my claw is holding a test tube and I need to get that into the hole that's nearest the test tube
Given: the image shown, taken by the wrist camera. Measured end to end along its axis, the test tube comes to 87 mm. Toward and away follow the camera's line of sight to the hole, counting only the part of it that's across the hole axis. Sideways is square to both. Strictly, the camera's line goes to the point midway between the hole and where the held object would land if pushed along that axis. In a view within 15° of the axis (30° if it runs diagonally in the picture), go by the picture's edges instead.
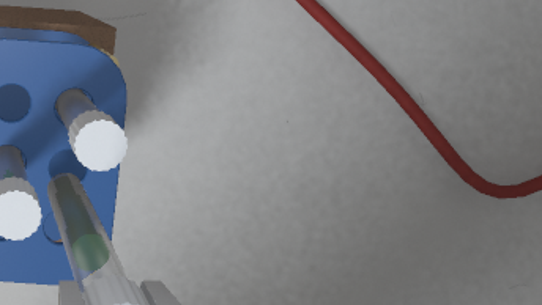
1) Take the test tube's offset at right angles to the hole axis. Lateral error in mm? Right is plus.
-3.2 mm
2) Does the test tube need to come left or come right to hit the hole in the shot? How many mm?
Right, 3.2 mm
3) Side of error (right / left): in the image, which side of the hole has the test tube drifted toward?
Left
